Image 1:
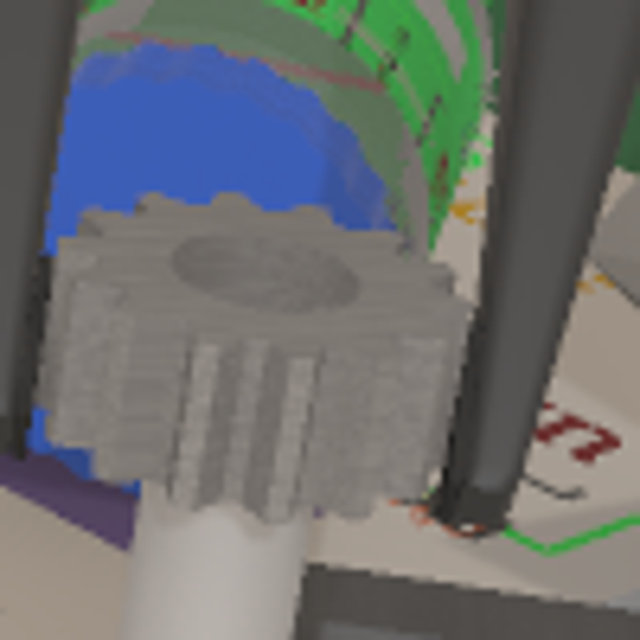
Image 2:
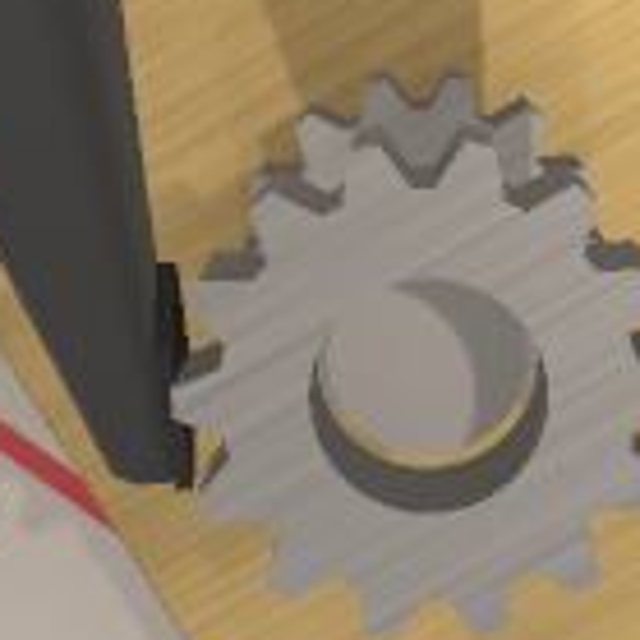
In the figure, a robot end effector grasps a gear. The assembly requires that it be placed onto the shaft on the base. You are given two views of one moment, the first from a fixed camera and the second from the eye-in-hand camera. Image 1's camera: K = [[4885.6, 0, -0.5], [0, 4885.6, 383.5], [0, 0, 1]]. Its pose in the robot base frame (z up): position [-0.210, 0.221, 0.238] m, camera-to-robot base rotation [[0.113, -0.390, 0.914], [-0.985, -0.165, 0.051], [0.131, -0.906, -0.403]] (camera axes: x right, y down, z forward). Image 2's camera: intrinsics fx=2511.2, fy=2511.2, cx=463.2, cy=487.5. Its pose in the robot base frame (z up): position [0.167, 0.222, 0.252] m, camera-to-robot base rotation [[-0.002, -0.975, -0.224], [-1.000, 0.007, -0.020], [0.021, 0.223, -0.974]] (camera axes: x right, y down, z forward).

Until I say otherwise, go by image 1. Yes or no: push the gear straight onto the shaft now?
Yes. It's lined up and straight, so guide it straight on.
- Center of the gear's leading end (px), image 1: [238, 432]
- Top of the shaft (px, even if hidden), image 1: [237, 441]
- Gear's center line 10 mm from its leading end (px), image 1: [258, 315]
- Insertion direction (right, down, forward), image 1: [-0.13, 0.91, 0.40]
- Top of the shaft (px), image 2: [427, 357]
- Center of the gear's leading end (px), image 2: [427, 359]
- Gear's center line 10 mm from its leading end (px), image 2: [428, 386]
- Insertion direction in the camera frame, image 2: [-0.02, -0.22, 0.97]
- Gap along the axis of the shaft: 1 mm
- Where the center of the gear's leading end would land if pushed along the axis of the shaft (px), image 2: [427, 357]
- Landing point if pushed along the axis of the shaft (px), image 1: [237, 441]
